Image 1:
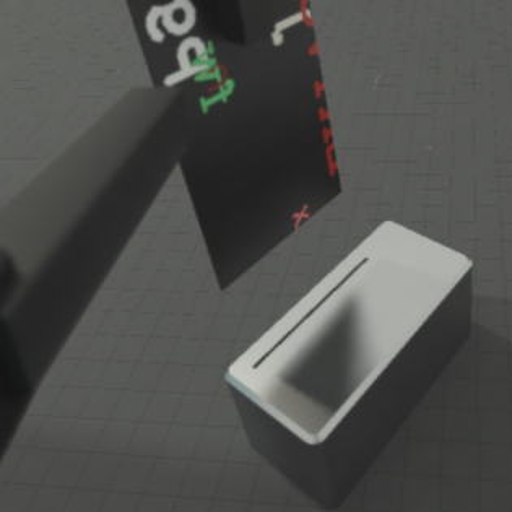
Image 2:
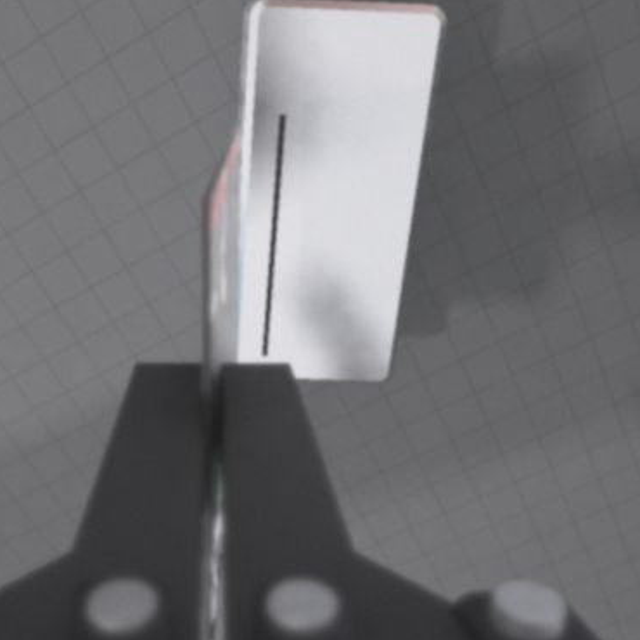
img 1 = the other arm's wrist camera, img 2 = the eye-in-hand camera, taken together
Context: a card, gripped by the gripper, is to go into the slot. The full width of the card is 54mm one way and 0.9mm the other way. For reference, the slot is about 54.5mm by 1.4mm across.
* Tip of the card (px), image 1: (286, 236)
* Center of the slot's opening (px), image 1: (315, 308)
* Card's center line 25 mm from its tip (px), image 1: (271, 170)
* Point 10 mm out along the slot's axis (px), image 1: (310, 287)
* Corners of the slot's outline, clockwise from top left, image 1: (254, 364), (364, 258), (367, 260), (257, 367)
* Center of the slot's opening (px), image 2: (273, 243)
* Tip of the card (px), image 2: (237, 266)
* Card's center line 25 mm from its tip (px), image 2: (231, 302)
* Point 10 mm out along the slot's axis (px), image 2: (276, 255)
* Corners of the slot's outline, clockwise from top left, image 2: (279, 118), (285, 119), (267, 352), (261, 352)
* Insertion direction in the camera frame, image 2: [0.00, -0.46, 0.89]
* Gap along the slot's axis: 26 mm
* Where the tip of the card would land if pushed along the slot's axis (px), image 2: (234, 233)
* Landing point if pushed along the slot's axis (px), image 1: (299, 293)
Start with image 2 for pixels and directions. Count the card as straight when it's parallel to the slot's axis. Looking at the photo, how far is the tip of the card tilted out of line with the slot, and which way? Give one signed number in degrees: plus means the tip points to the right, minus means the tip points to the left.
4°
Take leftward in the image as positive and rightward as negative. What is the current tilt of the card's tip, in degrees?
-4°
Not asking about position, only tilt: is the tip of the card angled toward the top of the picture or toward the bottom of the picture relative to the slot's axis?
Down
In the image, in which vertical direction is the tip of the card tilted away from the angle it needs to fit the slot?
Down
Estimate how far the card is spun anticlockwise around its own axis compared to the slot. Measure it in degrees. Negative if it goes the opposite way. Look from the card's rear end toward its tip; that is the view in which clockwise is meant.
2
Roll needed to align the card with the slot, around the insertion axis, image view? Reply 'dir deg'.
cw 2
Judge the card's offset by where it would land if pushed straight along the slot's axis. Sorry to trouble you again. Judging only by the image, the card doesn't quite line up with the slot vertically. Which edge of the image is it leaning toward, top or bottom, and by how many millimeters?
Top, 2 mm
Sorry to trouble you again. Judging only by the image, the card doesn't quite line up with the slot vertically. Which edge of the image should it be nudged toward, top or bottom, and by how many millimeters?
Bottom, 2 mm
